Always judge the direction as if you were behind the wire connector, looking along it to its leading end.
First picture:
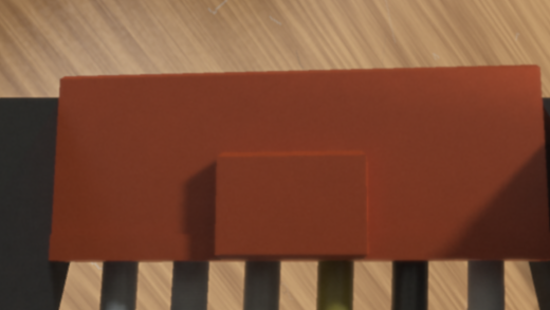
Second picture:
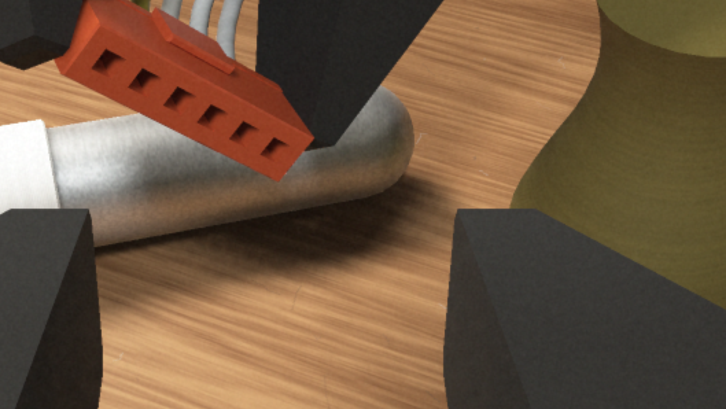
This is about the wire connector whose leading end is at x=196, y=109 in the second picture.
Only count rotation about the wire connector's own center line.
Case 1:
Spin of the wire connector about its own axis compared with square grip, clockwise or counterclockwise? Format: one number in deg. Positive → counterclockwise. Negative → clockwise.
7
